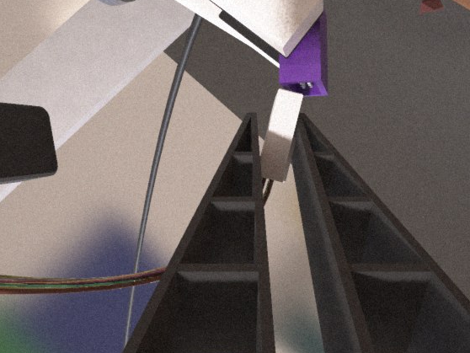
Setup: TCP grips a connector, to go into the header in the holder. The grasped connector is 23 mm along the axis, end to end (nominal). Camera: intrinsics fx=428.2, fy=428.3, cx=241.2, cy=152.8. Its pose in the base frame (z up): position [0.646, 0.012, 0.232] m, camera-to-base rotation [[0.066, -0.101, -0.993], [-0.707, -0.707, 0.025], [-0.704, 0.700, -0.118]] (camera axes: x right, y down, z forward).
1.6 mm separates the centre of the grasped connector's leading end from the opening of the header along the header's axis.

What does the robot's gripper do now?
Swing the connector's rear end 15° to the right, pivoting on its leading end. Turn it 17° anticlockwise, as seen from its rear end. Shift the connector 0.0045 m to the right. Then guide it straight in.
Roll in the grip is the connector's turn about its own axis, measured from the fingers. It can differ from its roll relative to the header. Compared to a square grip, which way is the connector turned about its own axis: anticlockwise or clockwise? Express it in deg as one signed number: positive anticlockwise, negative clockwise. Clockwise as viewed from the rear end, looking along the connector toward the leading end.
0
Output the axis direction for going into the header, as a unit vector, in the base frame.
[0.00, 0.71, -0.71]
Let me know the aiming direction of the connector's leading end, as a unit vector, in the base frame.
[0.08, 0.51, -0.86]
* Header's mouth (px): (305, 89)
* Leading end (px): (288, 95)
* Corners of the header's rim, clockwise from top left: (287, 84), (315, 81), (321, 94), (296, 96)
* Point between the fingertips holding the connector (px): (274, 136)
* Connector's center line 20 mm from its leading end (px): (270, 166)
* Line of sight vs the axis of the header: 76°
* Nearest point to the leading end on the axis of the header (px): (305, 95)
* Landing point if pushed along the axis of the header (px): (288, 89)
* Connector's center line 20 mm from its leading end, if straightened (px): (289, 168)
